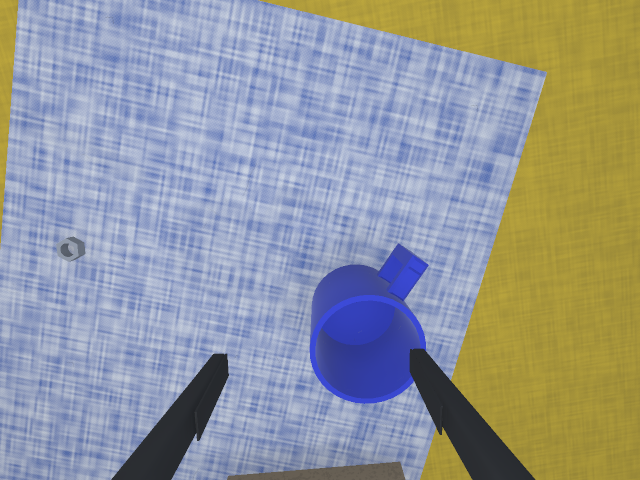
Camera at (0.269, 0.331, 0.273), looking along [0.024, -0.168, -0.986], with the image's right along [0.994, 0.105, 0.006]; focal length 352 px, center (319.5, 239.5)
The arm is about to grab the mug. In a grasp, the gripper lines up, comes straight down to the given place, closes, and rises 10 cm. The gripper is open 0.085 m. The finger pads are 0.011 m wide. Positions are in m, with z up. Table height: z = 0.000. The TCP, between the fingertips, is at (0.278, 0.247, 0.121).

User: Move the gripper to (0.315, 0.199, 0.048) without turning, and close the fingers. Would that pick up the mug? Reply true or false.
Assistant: false

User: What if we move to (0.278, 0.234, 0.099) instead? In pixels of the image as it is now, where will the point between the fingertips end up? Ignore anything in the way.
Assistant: (316, 363)

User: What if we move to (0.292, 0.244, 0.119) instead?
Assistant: (348, 368)

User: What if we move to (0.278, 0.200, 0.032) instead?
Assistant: (311, 359)

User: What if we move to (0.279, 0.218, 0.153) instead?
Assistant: (313, 473)
